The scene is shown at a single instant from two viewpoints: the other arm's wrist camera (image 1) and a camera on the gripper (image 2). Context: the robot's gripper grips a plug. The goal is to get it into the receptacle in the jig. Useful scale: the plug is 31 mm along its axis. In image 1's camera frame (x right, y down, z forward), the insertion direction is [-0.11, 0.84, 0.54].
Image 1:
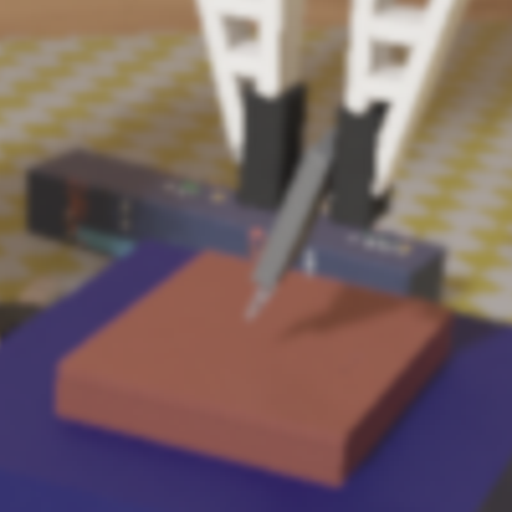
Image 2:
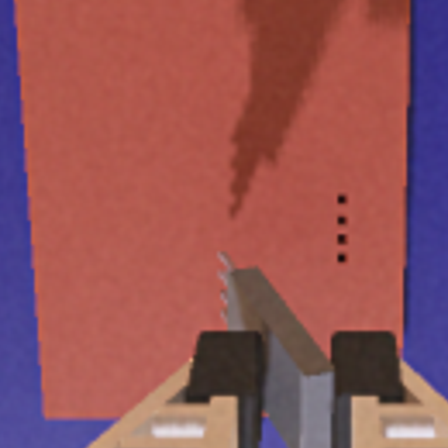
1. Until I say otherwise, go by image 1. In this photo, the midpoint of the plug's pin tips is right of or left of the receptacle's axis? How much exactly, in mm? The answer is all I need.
Left, 15.3 mm
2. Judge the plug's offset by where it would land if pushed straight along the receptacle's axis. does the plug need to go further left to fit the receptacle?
no
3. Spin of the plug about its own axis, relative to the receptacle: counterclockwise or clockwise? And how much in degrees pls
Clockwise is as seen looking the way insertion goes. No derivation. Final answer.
0.0°
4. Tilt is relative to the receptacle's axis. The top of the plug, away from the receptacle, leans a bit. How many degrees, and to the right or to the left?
16.2° to the right
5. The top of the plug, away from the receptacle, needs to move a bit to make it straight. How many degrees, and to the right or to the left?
16.2° to the left
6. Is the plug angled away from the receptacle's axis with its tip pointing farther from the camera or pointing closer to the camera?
Farther
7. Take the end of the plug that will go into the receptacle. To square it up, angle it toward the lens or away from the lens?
Toward the lens
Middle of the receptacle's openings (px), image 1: (350, 363)
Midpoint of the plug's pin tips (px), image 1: (259, 306)
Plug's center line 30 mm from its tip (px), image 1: (328, 150)
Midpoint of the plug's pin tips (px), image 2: (222, 282)
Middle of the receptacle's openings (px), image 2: (342, 229)
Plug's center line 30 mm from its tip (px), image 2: (313, 411)
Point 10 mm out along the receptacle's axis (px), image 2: (346, 254)
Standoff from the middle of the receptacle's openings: 7.7 mm
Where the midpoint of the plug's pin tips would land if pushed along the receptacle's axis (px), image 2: (224, 262)
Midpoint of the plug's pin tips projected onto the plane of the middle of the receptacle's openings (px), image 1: (255, 351)
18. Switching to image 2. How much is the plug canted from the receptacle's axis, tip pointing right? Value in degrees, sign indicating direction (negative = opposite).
-19.7
